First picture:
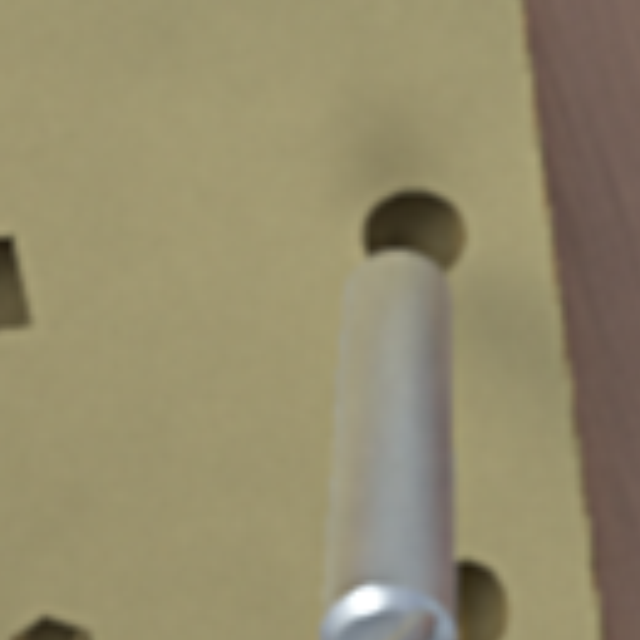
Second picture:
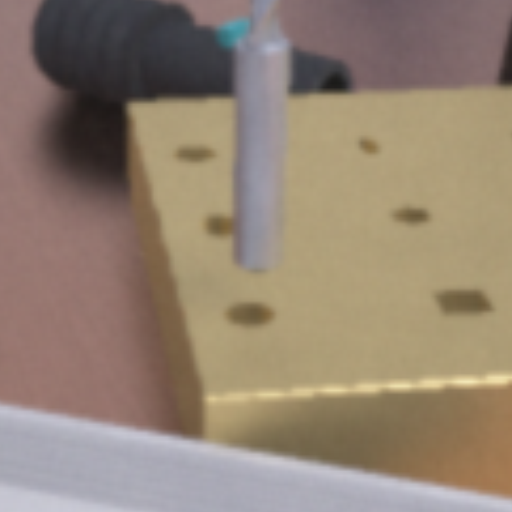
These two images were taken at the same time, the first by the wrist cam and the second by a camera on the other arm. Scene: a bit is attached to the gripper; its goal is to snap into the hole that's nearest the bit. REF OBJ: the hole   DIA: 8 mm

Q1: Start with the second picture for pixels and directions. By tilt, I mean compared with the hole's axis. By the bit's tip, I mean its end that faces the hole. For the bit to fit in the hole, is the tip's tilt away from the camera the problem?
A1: No
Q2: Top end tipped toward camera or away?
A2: away
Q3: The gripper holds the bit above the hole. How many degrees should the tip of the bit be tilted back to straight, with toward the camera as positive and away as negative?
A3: -2°
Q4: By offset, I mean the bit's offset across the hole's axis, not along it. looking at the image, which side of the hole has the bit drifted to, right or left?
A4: right
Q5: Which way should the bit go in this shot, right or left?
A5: It should go left.
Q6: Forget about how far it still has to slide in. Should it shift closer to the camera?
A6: No
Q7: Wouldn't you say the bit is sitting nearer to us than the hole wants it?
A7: Yes
